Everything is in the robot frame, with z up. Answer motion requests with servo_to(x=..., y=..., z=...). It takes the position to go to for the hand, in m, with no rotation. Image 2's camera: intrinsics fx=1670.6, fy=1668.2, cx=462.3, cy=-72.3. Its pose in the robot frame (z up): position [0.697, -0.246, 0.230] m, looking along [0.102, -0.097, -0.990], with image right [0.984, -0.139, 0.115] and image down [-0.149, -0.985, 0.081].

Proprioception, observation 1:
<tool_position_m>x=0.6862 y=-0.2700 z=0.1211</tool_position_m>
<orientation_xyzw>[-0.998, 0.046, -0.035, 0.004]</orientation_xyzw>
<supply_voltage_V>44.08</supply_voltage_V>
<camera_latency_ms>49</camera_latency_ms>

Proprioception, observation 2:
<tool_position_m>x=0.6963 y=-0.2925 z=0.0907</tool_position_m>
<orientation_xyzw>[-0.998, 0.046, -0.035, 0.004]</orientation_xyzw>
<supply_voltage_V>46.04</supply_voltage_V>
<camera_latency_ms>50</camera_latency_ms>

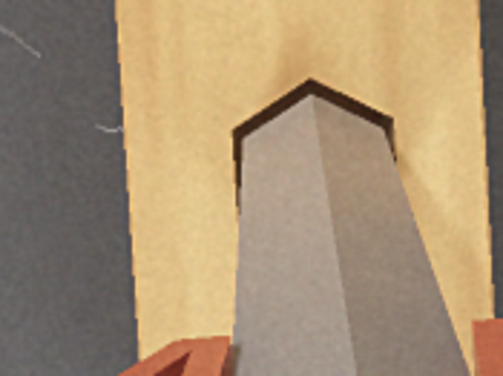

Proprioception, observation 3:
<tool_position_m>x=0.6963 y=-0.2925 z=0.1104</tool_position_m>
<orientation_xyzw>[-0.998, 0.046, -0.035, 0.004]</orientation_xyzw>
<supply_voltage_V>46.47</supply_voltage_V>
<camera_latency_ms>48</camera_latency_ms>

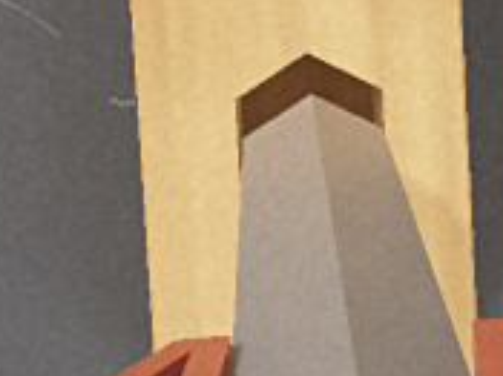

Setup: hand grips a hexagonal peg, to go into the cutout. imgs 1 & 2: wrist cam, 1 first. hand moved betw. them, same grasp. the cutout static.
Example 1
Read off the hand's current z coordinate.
0.1104
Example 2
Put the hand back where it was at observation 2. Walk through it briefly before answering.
Now at x=0.6963 y=-0.2925 z=0.1104
Move by x=0.0000 y=0.0000 z=-0.0197
x: 0.6963 + 0.0000 = 0.6963
y: -0.2925 + 0.0000 = -0.2925
z: 0.1104 - 0.0197 = 0.0907
So: servo_to(x=0.6963, y=-0.2925, z=0.0907)
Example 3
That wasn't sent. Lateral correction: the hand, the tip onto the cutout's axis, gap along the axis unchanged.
servo_to(x=0.6964, y=-0.2921, z=0.1104)
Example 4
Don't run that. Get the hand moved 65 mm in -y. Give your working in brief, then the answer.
Now at x=0.6963 y=-0.2925 z=0.1104
Move by x=0.0000 y=-0.0650 z=0.0000
x: 0.6963 + 0.0000 = 0.6963
y: -0.2925 - 0.0650 = -0.3575
z: 0.1104 + 0.0000 = 0.1104
So: servo_to(x=0.6963, y=-0.3575, z=0.1104)
